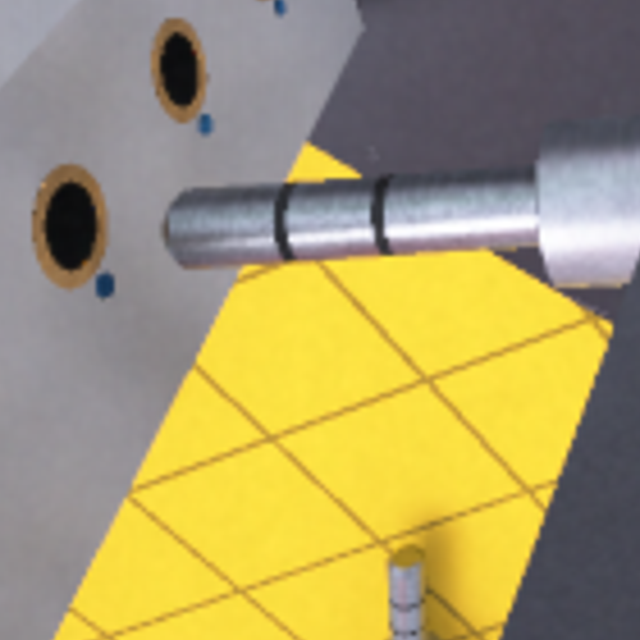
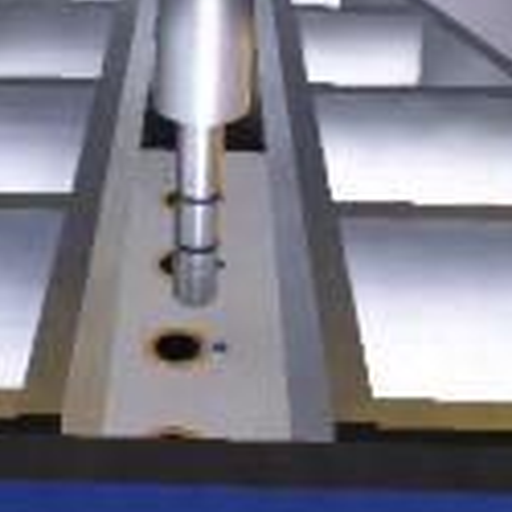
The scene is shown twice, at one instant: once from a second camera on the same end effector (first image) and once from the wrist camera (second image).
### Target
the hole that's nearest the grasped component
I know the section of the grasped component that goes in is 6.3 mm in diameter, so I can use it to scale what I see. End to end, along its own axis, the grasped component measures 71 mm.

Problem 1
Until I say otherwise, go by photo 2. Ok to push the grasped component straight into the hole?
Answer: No. Move the grasped component 2.4 mm to the left and 1.3 mm toward the viewer. Then push it straight in.
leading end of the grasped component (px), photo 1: (177, 230)
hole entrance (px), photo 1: (71, 226)
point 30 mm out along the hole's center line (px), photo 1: (458, 193)
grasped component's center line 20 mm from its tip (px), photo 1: (430, 212)
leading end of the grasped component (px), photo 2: (193, 299)
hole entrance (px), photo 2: (176, 347)
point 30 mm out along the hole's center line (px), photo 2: (179, 154)
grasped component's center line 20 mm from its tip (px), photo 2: (198, 171)
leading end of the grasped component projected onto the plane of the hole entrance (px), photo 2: (193, 341)
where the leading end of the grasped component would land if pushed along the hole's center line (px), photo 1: (91, 237)
